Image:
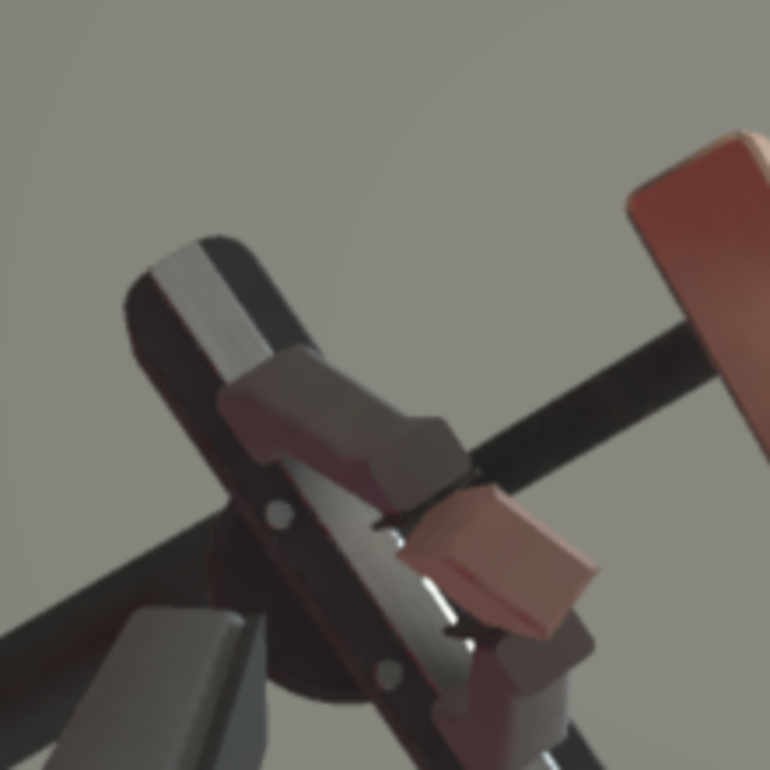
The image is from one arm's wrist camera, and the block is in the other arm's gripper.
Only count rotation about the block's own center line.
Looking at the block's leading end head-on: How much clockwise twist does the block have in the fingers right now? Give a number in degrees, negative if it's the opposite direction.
-19
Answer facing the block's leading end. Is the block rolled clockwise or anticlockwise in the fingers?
Anticlockwise
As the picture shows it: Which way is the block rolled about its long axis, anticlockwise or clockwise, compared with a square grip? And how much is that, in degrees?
Anticlockwise, 19°
